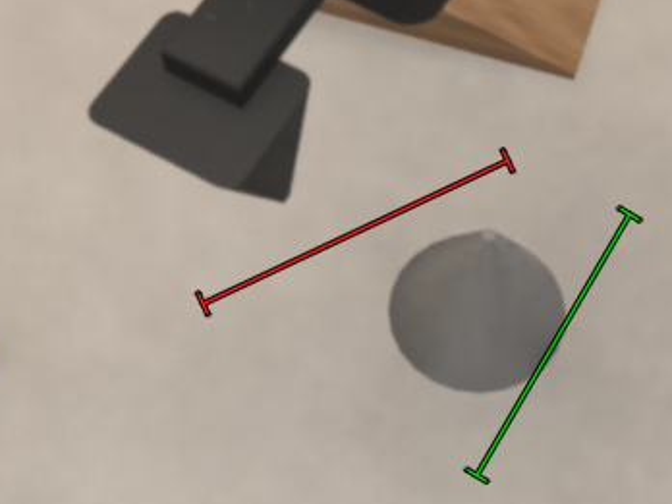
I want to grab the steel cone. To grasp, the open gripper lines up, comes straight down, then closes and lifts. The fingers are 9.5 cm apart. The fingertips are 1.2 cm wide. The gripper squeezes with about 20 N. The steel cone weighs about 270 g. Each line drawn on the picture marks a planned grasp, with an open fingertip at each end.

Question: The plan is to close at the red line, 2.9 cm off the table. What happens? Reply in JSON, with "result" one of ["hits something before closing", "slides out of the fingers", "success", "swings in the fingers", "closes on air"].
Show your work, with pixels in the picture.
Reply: Open fingertips: (203, 303) and (507, 160)
Way in: clear.
Between the pads: nothing. They close 0.9 cm to the side of it.
Answer: {"result": "closes on air"}
